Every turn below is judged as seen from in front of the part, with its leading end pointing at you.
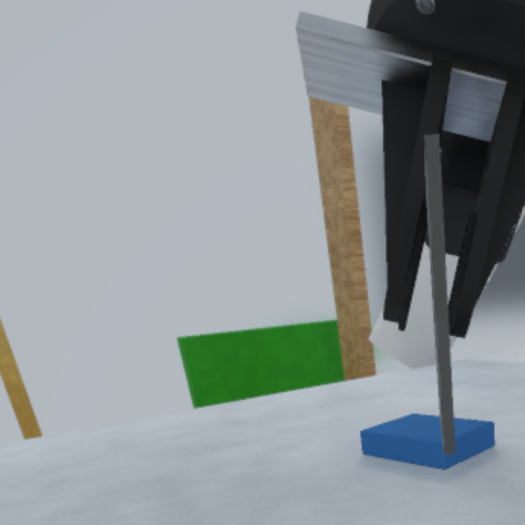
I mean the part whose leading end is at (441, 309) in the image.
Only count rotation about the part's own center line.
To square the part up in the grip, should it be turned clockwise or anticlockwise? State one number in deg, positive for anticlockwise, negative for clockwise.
-17

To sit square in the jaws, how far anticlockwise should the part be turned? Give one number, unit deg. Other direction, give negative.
-17
